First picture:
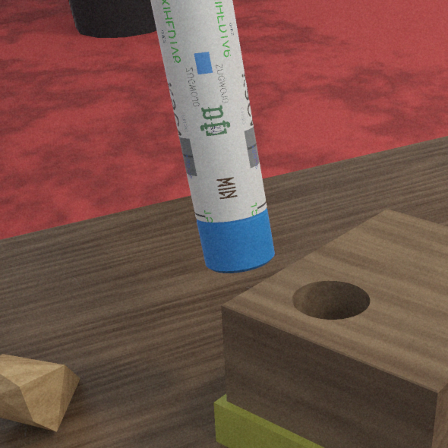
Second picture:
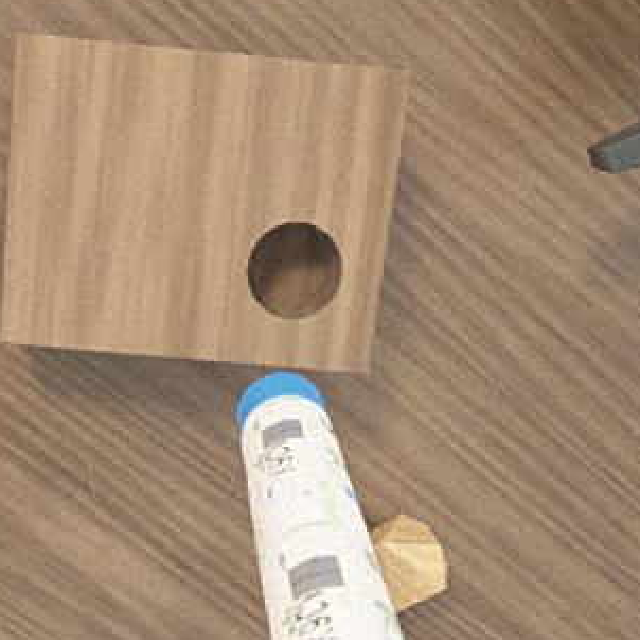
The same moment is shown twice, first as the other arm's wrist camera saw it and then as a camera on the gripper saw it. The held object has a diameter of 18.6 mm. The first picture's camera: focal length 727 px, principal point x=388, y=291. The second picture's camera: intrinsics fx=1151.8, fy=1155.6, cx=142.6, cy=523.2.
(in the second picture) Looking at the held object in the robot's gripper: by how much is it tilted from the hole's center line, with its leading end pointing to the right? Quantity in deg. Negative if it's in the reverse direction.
1
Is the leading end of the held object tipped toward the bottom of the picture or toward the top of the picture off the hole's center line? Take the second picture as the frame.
Up
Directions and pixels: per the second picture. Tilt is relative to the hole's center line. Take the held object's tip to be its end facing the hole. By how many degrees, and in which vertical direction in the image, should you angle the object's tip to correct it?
11° down
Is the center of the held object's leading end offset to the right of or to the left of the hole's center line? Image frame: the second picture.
Left
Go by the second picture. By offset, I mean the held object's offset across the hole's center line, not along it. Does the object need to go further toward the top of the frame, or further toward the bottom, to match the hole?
Further toward the top
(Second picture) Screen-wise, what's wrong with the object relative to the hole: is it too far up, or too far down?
It's too far down on the screen.
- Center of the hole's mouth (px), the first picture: x=331, y=299
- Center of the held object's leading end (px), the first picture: x=241, y=261
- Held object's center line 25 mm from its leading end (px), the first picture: x=224, y=171
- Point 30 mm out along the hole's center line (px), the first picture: x=333, y=188
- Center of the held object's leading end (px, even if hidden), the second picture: x=280, y=412
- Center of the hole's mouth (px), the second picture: x=294, y=271
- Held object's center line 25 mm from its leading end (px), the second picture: x=292, y=460
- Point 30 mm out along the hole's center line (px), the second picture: x=316, y=284
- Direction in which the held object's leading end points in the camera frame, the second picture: [0.02, -0.46, 0.89]
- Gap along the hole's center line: 1.7 mm
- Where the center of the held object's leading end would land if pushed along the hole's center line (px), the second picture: x=279, y=411
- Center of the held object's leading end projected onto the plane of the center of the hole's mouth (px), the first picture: x=241, y=267
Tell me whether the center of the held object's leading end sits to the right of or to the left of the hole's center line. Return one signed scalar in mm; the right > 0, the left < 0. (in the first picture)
-23.3
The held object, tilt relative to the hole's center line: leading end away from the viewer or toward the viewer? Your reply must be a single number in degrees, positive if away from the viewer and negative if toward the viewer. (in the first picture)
-7
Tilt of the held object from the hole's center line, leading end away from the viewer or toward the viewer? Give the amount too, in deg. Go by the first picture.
7 degrees toward
